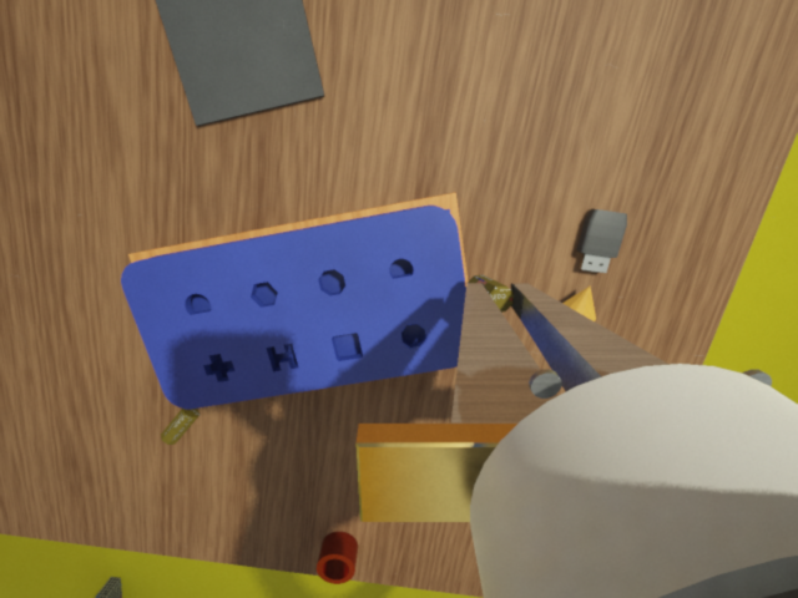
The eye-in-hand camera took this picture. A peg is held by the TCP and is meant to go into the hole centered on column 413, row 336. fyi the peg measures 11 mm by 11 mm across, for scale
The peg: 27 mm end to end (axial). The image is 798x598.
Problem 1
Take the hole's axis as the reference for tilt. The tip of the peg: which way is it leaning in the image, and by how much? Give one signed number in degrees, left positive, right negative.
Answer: 11.4°
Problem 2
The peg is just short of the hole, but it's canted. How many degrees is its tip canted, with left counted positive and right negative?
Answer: +11.4°
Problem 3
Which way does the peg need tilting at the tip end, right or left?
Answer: Right
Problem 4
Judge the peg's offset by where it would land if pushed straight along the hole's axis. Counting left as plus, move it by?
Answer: 37.4 mm
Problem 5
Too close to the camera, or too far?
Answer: Too close.
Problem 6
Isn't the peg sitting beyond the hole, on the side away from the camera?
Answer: No
